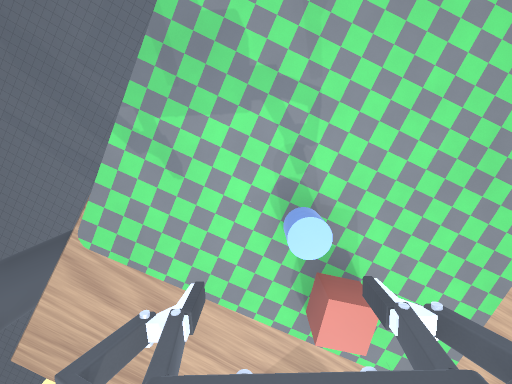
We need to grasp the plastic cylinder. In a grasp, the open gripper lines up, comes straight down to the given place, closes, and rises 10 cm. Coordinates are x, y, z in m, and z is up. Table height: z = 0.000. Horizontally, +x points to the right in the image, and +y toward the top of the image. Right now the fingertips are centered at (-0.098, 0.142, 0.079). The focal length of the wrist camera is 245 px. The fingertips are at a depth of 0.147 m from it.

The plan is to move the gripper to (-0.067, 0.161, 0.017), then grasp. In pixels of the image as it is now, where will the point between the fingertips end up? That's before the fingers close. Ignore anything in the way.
(314, 226)

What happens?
It's held firmly, and lifts cleanly.
